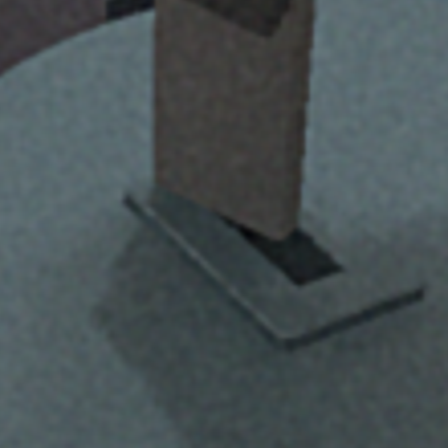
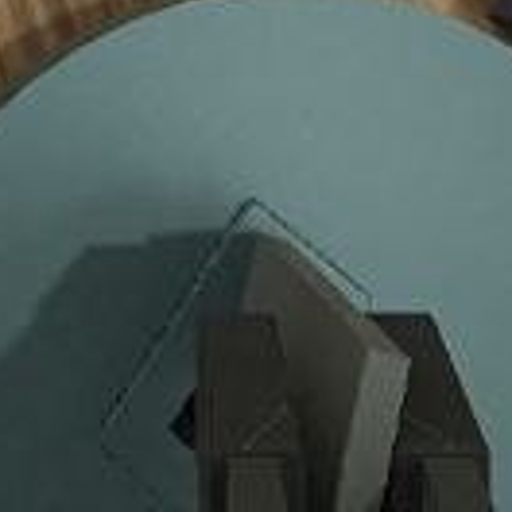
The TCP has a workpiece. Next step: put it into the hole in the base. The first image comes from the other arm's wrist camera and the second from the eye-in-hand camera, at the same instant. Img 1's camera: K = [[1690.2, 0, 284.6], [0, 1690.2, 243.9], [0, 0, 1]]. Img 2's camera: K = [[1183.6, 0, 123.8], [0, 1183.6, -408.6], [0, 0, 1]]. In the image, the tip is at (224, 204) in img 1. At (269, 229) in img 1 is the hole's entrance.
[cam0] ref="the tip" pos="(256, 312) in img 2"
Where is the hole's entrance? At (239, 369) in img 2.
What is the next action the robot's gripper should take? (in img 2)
Turn the workpiece 21° clockwise, as seen from its back end. Shift the workpiece 2.2 mm left and 6.0 mm down in the image. Then slide it straight in.
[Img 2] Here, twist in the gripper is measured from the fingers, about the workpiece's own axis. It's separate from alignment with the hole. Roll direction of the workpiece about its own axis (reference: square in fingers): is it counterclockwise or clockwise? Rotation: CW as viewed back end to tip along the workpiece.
clockwise
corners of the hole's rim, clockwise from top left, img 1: (197, 193), (243, 178), (346, 267), (298, 285)
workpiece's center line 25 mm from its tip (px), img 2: (299, 374)
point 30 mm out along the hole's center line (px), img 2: (298, 458)
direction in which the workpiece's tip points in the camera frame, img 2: [-0.07, 0.32, 0.94]
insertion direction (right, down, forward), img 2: [-0.10, 0.33, 0.94]
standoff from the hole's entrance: 0.4 mm
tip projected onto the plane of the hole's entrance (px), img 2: (255, 312)
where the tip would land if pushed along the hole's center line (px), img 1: (224, 207)
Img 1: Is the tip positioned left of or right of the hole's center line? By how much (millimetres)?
5.1 mm left
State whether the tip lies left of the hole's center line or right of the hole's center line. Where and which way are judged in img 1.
left
